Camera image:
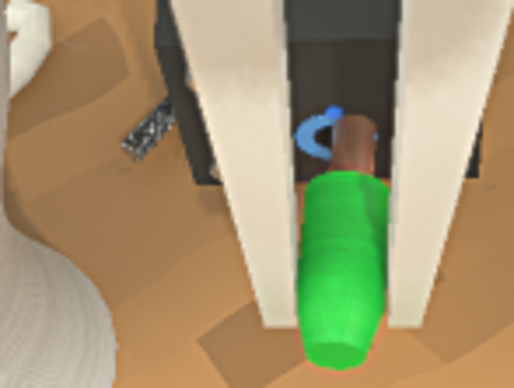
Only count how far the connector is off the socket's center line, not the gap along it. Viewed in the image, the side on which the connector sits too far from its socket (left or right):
Right
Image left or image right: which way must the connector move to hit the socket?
Image left
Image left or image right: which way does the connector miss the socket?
Image right
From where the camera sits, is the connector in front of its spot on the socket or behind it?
in front
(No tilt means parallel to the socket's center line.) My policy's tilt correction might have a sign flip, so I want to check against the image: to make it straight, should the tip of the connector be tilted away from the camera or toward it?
The tip should be tilted toward the camera.
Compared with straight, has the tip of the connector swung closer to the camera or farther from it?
farther
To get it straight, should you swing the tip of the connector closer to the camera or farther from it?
closer
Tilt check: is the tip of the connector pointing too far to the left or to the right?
right
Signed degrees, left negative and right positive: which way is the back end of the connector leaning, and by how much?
-4°
